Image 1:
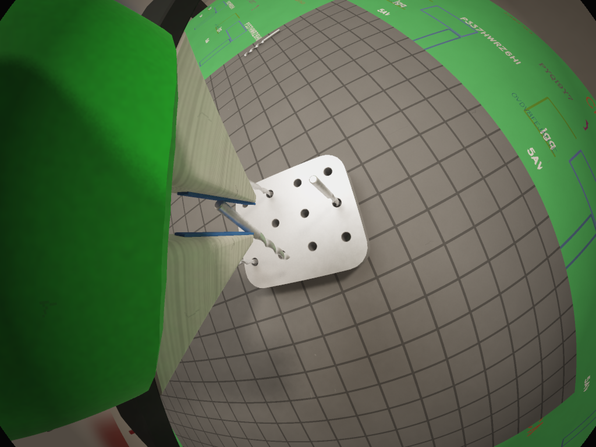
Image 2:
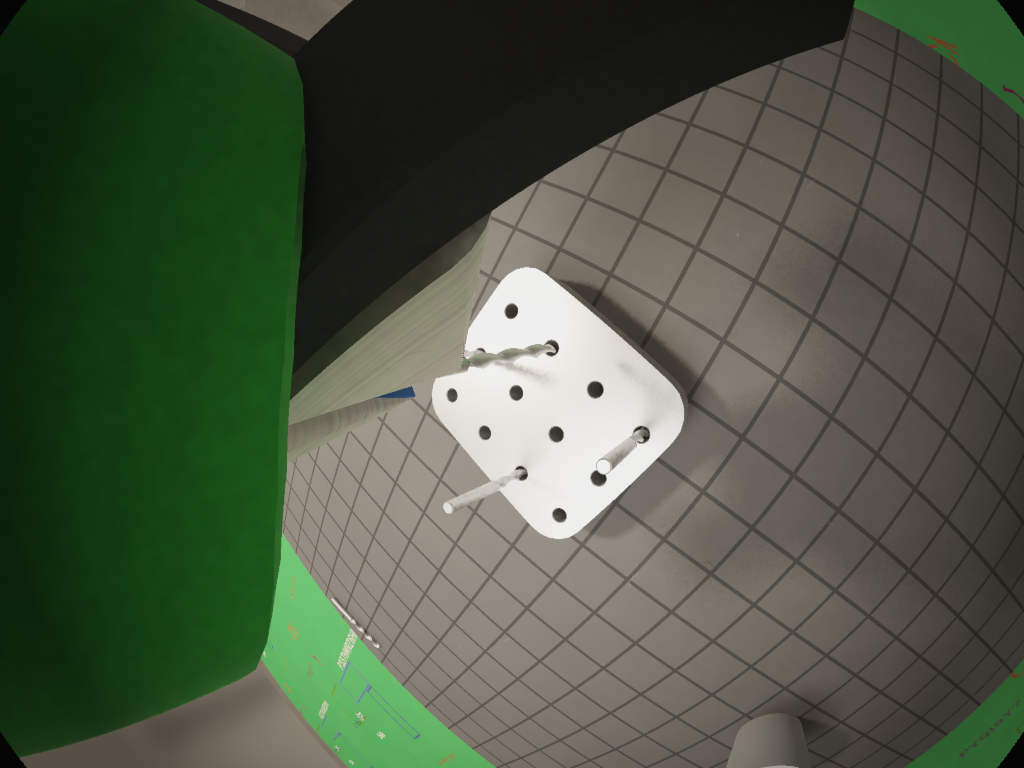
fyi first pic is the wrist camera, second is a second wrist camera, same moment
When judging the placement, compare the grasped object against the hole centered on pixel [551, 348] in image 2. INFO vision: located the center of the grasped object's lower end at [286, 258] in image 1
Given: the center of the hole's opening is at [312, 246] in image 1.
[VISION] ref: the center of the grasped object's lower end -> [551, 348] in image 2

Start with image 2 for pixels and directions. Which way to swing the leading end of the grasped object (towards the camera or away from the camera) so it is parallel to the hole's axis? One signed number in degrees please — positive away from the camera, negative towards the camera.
14
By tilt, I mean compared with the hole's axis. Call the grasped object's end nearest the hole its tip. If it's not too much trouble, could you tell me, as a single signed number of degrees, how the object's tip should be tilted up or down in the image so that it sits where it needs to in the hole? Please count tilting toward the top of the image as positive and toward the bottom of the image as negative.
-10°
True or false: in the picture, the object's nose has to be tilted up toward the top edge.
False
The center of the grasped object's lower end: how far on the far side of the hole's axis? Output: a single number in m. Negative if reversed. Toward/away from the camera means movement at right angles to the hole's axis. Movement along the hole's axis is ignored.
-0.0084
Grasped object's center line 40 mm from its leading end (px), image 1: [236, 218]
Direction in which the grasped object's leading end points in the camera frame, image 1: [0.35, 0.43, 0.83]
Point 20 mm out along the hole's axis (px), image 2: [518, 344]
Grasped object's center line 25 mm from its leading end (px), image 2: [473, 362]
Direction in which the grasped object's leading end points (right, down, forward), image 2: [0.70, -0.18, 0.69]
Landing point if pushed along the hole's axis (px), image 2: [577, 351]
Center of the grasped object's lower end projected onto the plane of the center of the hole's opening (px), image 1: [302, 258]
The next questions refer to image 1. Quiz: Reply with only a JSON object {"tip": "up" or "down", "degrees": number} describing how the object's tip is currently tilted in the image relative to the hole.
{"tip": "down", "degrees": 17}
